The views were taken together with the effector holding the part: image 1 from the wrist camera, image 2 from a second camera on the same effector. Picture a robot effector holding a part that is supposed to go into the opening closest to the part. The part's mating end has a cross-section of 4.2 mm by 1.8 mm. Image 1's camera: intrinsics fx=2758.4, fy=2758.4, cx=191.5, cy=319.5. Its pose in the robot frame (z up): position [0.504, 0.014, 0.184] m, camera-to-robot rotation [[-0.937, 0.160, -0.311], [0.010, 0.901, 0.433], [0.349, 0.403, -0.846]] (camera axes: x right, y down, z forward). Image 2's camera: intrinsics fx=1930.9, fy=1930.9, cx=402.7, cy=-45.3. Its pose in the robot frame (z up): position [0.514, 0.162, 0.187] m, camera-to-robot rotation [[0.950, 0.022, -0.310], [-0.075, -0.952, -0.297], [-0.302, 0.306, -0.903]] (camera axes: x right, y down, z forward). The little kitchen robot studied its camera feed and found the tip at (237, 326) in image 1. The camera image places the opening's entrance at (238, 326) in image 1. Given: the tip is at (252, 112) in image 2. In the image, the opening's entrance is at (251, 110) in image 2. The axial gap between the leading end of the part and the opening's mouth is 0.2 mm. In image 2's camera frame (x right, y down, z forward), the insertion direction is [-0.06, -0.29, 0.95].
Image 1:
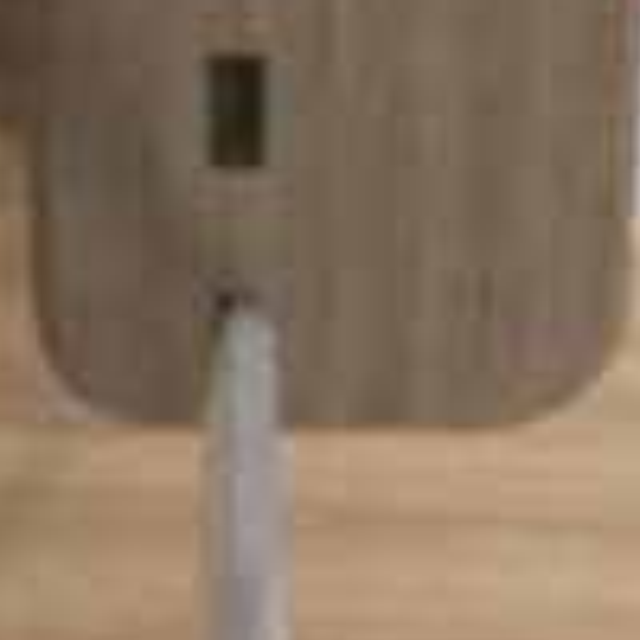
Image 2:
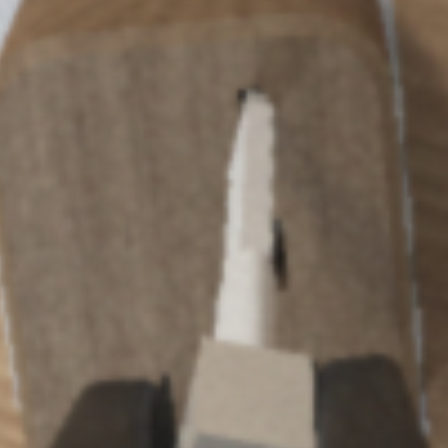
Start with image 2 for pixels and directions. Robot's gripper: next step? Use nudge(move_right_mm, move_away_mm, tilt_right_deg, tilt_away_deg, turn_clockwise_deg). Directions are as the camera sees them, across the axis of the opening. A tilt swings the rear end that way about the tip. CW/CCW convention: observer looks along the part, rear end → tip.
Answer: nudge(-0.1, -0.1, 0, 0, -18)
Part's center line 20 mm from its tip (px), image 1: (238, 470)
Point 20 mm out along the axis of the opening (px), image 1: (239, 470)
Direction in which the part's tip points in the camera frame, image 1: [0.01, -0.43, 0.90]
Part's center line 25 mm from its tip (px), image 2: (248, 223)
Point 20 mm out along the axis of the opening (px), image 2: (248, 197)
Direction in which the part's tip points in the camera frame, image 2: [-0.06, -0.29, 0.95]
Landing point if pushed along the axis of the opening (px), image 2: (252, 111)
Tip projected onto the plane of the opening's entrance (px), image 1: (237, 325)
